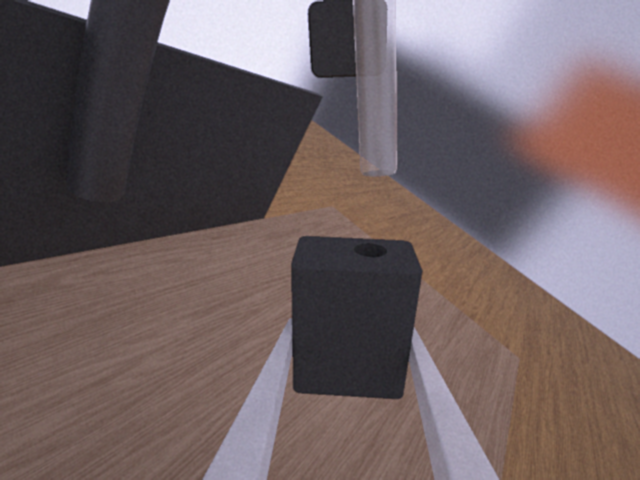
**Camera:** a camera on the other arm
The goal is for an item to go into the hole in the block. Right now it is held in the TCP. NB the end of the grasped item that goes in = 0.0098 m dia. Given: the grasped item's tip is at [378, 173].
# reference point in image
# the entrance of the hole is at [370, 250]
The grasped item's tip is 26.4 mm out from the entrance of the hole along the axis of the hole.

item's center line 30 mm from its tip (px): [375, 49]
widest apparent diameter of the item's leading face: 33 px
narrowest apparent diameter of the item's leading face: 6 px
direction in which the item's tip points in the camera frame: [0.08, 0.93, 0.36]
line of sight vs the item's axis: 79°
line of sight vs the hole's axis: 65°
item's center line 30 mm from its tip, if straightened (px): [389, 48]
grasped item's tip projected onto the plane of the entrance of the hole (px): [371, 259]
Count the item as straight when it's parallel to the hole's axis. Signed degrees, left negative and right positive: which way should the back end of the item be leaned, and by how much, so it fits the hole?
+6°
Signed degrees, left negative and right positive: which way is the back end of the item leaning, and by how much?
-6°
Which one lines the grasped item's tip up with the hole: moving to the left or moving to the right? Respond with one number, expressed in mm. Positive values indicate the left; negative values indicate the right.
0.4
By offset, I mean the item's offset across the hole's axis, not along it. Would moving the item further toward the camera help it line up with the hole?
No
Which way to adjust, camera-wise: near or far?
Far.
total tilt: 7°
